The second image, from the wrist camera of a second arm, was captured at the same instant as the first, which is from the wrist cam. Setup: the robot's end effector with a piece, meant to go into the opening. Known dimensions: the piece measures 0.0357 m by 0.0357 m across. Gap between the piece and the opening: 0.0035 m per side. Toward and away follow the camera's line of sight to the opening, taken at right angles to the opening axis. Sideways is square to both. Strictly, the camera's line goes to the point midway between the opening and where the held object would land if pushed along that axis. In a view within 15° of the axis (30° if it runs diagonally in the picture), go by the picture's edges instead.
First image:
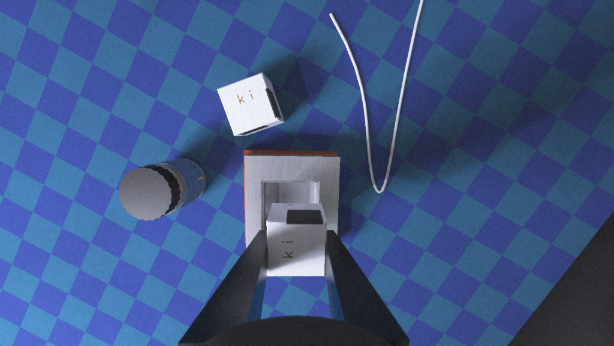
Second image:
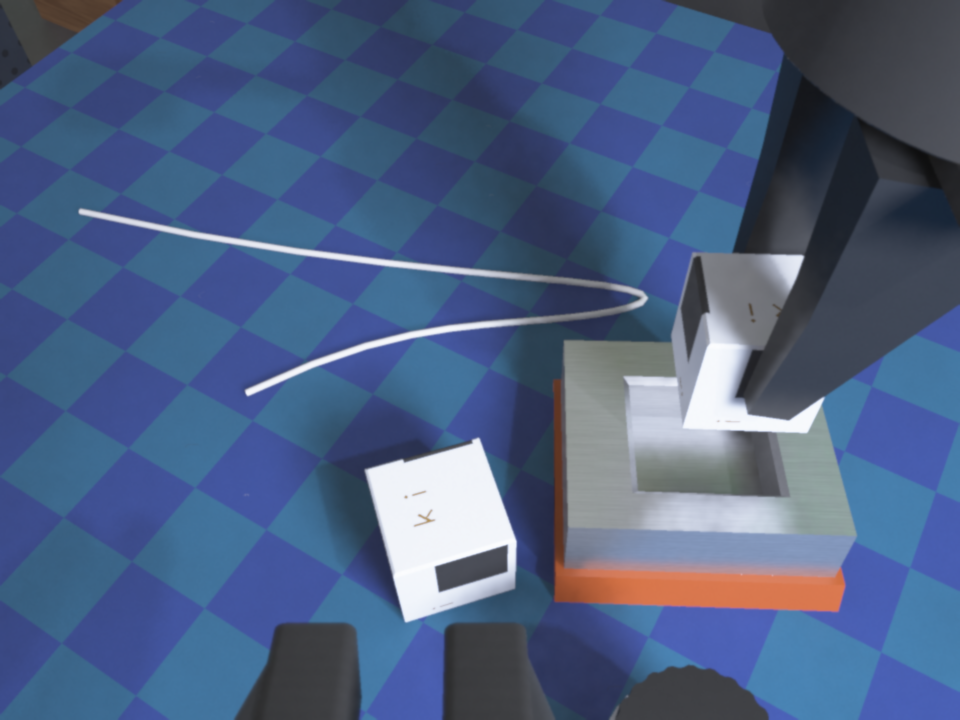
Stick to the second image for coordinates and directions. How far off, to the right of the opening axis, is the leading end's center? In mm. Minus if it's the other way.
5.7
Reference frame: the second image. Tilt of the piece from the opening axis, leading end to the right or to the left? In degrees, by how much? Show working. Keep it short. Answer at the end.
Leading end at (735, 383)
30 mm back along its center line: (759, 316)
If it were straight, that would be at (756, 312)
The difference has a component of 4.5 px to the right
At about 3.74 px/mm, that's 4.5 / 3.74 = 1.2 mm
Its rear end leans asin(1.2 / 30) = 2° that way, so its leading end points to the left
=> 2° left
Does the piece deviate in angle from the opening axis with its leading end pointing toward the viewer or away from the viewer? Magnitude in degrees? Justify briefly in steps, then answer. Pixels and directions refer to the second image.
If it were straight, the piece would be seen about 43° from end-on
It's seen about 41° from end-on
Its rear end leans 43 - 41 = 2° toward the viewer, so its leading end points away from the viewer
=> 2° away
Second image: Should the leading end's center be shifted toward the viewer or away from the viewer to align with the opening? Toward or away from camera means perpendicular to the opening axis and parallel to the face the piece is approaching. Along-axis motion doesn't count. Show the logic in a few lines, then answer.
The second image: leading end at (735, 383), opening at (701, 433)
The first image: leading end at (296, 226), opening at (290, 209)
Let g be the gap along the axis, d the offset away from the second image's camera, and s the offset to the right in the second image
s ≈ 5.7 mm
In the second image it looks 17.3 mm out along the axis: 0.64 g + 0.77 d - 0.01 s = 17.3
In the first image it looks 3.8 mm across the axis (right is positive): 0.92 d - 0.4 s = 3.8
Solving: g = 19.2 mm, d = 6.6 mm
=> toward
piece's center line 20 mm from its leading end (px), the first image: (296, 237)
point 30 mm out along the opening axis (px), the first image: (291, 221)
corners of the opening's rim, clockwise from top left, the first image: (263, 182), (317, 183), (315, 233), (263, 234)
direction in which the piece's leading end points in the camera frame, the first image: [-0.03, -0.17, 0.98]
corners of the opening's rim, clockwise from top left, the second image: (629, 380), (759, 383), (782, 491), (638, 487)
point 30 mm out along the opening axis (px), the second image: (718, 369)
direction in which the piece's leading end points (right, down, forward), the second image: [0.00, 0.64, 0.77]
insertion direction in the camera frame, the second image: [0.02, 0.68, 0.74]
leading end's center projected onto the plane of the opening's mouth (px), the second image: (724, 422)
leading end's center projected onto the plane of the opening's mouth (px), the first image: (295, 217)
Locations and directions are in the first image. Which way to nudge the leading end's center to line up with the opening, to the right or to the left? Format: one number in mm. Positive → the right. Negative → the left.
-3.6
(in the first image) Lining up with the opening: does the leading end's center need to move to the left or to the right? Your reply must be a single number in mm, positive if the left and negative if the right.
3.6
